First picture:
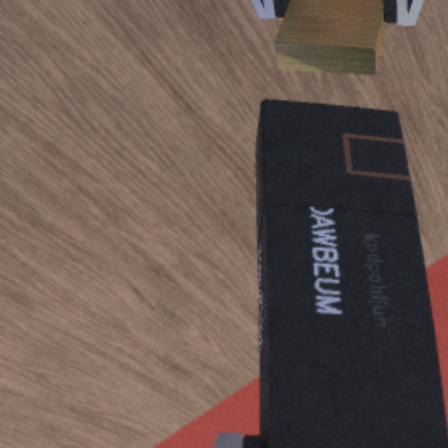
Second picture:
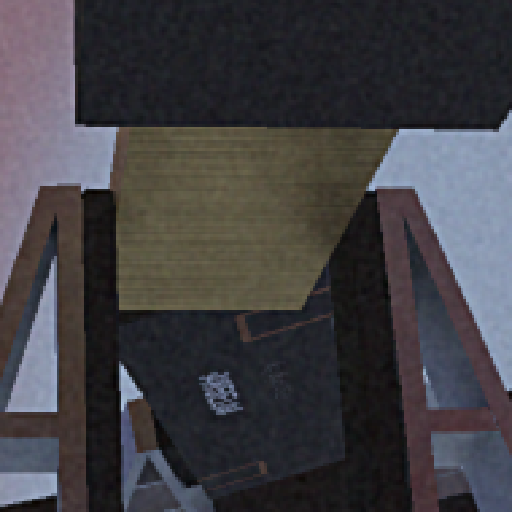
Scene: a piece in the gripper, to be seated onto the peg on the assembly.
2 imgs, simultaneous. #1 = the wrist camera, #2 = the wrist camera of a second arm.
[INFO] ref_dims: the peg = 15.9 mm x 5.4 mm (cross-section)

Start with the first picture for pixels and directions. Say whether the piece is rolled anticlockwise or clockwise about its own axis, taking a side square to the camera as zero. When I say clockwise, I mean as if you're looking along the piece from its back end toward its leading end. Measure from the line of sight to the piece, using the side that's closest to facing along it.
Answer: clockwise

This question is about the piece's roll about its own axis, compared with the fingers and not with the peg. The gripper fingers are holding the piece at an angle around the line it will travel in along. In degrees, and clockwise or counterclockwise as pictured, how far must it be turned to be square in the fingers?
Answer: 4 degrees, counterclockwise

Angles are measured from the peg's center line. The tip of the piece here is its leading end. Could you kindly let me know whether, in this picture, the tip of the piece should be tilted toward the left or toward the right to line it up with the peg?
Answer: The tip should be tilted toward the right.

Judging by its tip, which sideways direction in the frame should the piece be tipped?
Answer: Right

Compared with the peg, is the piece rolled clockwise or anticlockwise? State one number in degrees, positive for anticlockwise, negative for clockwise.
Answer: -13

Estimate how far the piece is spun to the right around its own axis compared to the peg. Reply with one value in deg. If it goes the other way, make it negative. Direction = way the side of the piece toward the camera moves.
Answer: 13

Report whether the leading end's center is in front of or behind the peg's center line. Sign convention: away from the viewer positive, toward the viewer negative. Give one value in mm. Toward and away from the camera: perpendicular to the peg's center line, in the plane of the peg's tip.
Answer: 6.3

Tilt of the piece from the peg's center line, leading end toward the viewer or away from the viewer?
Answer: away

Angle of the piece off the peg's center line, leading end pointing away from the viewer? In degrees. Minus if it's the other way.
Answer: 3

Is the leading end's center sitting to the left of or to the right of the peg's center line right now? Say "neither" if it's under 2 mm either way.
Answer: right

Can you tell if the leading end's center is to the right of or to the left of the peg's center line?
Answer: right

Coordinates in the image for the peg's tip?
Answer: (325, 58)

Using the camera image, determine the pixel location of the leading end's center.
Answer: (325, 129)

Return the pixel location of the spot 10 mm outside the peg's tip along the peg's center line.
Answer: (314, 97)

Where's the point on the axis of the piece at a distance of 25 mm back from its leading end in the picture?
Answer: (337, 248)

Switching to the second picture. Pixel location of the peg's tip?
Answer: (200, 278)

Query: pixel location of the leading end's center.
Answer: (197, 240)

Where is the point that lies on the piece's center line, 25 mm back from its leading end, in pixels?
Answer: (227, 325)

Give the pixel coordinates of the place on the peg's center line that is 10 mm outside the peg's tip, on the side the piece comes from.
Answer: (187, 318)

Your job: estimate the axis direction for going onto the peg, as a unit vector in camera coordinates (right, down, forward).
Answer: [0.00, -0.35, -0.94]

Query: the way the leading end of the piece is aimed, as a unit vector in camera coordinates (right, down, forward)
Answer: [-0.24, -0.33, -0.91]

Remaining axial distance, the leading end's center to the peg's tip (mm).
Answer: 9.3 mm

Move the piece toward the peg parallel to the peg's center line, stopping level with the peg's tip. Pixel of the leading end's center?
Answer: (210, 198)

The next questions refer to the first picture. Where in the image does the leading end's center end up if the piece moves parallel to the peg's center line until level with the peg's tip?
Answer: (335, 92)
